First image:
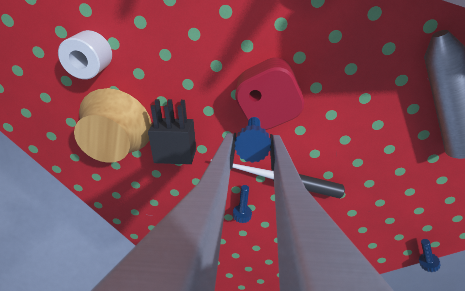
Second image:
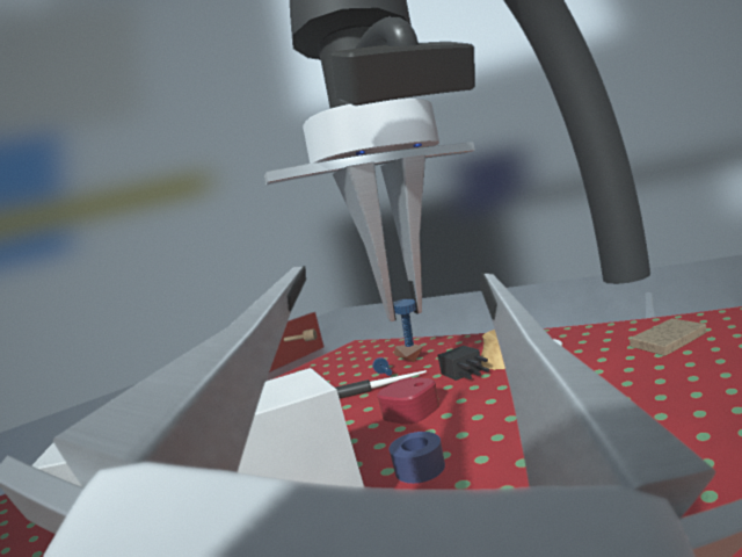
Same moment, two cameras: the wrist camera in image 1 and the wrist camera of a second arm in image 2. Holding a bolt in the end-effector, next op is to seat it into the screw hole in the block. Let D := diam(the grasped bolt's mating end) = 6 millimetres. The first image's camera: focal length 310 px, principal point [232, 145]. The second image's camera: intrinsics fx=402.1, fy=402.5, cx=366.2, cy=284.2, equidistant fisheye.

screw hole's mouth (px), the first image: [255, 95]
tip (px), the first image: [254, 122]
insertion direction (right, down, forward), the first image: [0.08, -0.55, 0.83]
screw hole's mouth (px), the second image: [418, 384]
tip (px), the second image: [409, 345]
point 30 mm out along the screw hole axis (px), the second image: [409, 340]
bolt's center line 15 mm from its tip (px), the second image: [406, 323]
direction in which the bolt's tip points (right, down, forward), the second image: [0.16, 0.96, 0.24]
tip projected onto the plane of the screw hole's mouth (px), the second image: [417, 383]
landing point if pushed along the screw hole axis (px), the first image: [255, 98]
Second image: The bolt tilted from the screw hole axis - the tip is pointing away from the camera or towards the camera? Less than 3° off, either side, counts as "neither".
away
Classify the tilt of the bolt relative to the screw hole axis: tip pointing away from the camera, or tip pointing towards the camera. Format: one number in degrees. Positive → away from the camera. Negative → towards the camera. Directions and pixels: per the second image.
9
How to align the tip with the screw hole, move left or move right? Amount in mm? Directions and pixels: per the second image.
0.6 mm right
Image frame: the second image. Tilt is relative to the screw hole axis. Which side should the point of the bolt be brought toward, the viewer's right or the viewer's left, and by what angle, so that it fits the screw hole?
The viewer's right, 4°
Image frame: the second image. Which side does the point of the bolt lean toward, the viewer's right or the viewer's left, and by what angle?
The viewer's left, 4°
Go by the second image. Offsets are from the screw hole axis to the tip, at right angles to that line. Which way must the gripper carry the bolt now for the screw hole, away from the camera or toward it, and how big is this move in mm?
Toward the camera, 1.6 mm.
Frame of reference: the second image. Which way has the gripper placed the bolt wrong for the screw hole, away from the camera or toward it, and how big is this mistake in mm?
Away from the camera, 1.6 mm.
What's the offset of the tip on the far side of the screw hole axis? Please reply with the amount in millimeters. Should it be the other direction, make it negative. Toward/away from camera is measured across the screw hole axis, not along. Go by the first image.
1.7
